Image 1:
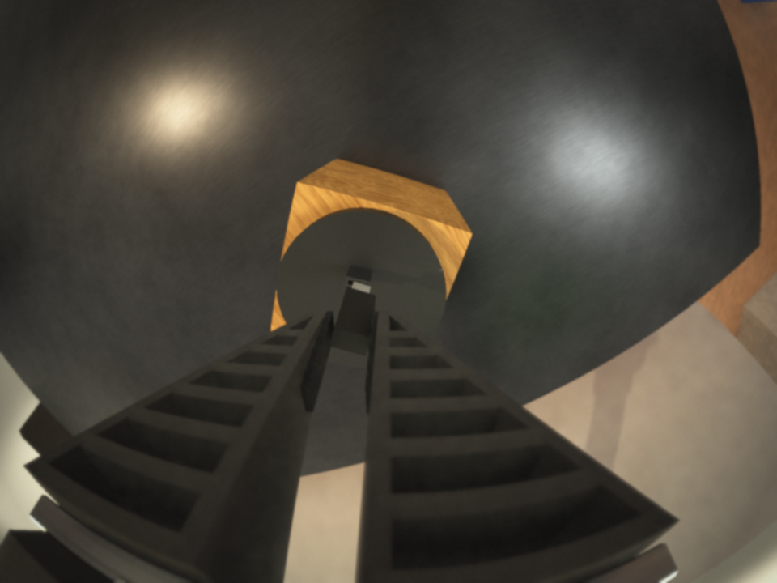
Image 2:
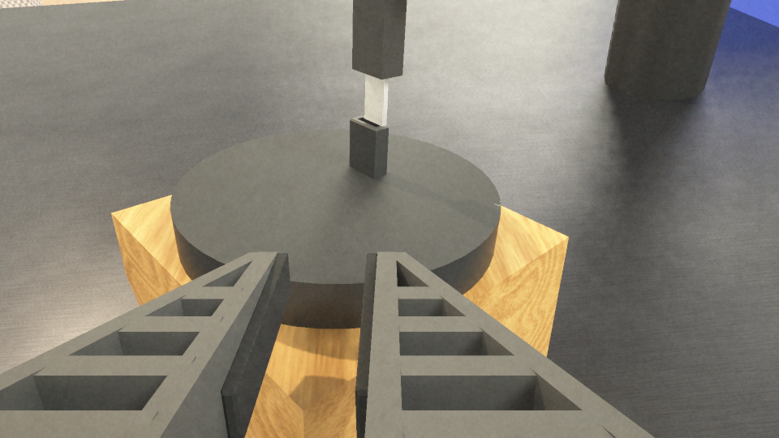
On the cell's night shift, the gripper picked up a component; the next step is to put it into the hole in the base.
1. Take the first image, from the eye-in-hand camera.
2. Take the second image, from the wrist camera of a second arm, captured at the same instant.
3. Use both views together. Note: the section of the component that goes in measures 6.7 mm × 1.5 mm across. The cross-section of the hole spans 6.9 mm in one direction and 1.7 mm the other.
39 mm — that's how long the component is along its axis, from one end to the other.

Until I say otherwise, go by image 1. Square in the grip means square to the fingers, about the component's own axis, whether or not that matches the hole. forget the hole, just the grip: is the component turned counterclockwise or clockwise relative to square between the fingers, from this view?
clockwise
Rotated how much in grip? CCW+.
-19°
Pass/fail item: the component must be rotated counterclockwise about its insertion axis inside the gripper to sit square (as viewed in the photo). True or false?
True
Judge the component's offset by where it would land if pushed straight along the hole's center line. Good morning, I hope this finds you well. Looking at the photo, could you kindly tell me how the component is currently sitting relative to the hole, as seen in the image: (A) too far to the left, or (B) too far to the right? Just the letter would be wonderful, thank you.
B
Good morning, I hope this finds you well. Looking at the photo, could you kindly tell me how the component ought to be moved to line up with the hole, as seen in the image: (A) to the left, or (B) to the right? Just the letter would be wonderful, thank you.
A
